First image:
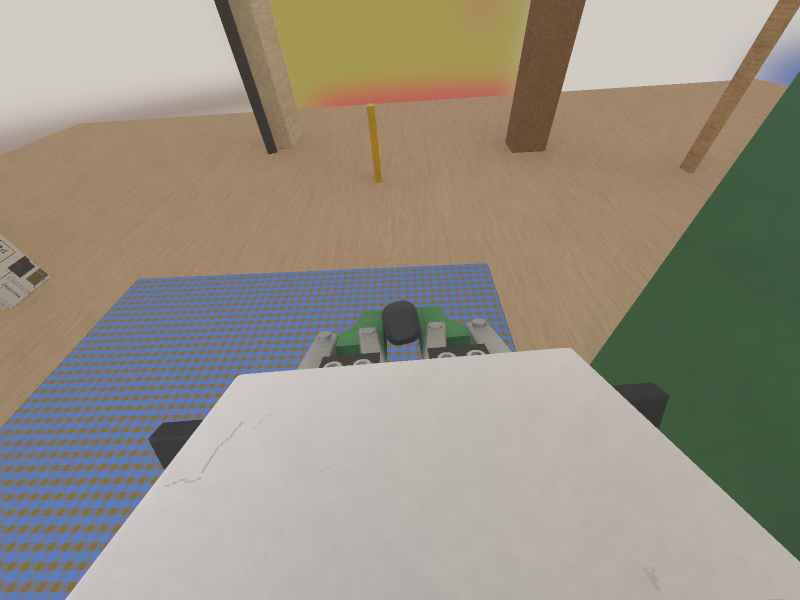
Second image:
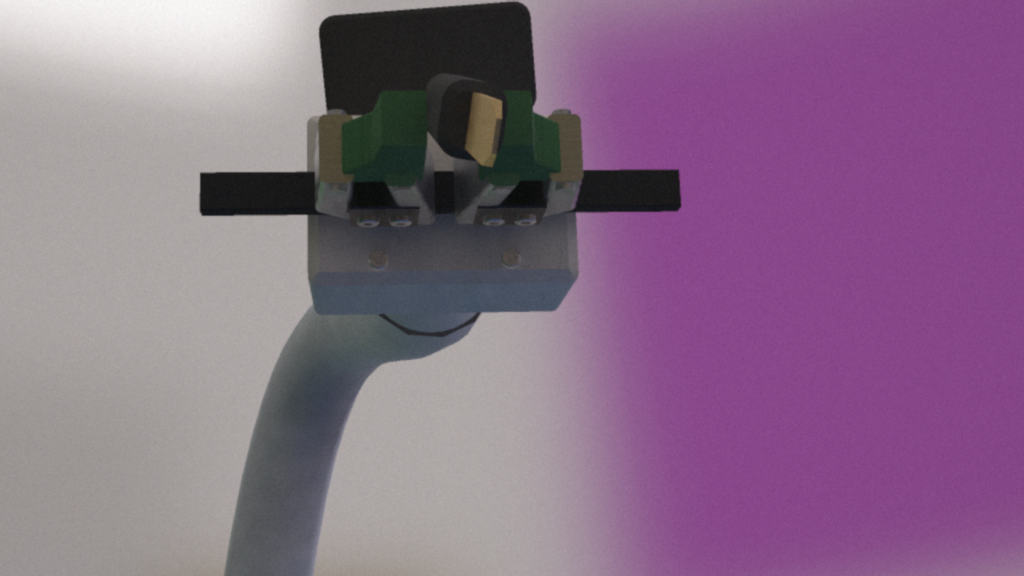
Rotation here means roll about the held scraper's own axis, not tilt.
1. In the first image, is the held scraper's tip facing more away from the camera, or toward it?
away
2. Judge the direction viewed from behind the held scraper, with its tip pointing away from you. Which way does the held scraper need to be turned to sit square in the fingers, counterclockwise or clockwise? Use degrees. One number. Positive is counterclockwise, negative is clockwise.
-8.4
